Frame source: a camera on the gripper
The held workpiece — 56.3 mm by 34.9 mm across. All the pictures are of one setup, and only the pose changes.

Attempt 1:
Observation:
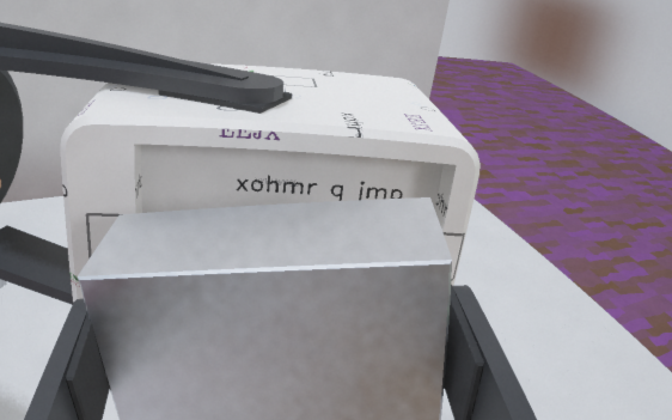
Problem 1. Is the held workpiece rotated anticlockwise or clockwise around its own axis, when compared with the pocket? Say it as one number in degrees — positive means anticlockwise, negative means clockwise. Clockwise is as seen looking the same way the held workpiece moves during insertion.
10
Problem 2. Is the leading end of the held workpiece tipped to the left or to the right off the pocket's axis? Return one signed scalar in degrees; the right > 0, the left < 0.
6

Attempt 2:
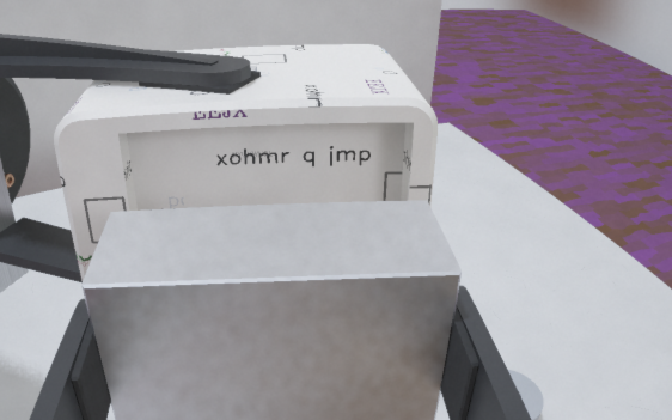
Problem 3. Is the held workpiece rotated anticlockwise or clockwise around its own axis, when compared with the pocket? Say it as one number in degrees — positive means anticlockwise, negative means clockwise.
0
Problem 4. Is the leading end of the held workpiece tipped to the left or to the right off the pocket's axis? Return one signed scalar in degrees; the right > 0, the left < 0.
0

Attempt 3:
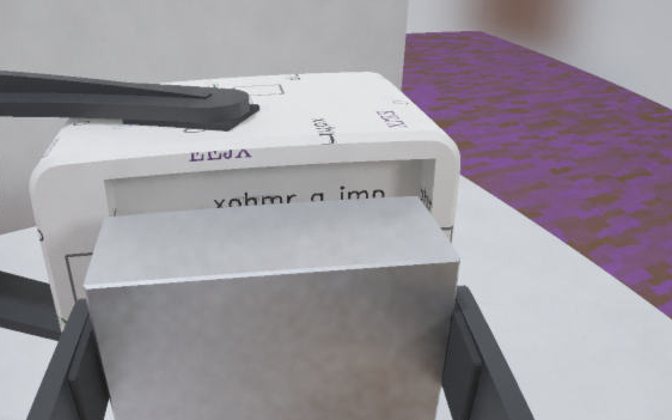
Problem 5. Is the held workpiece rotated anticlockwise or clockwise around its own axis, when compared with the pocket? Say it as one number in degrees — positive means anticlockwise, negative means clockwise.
0
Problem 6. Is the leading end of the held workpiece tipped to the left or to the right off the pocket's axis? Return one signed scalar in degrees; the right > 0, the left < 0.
0

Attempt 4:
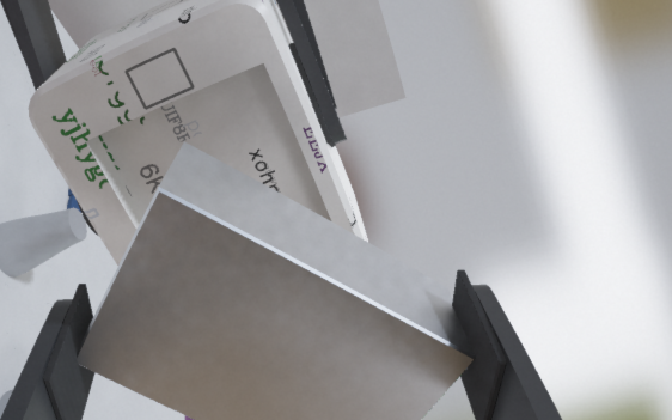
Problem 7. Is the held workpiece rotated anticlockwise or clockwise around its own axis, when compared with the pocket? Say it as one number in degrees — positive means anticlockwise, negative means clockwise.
38
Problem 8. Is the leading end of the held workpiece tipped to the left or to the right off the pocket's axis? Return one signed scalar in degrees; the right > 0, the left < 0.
3

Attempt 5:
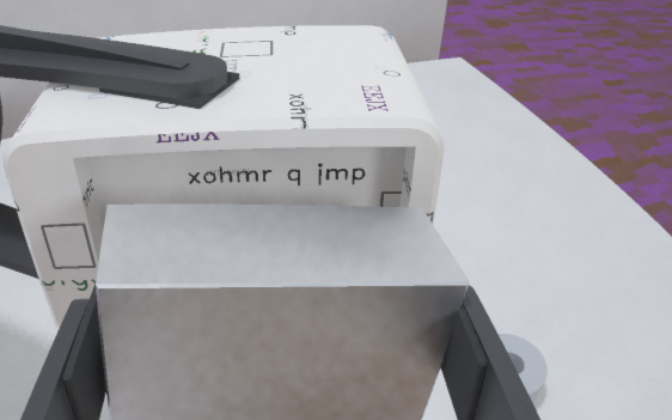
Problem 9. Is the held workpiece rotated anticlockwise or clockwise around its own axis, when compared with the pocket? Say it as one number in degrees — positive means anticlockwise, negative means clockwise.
-7
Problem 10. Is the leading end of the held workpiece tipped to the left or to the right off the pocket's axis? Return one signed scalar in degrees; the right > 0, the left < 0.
-8
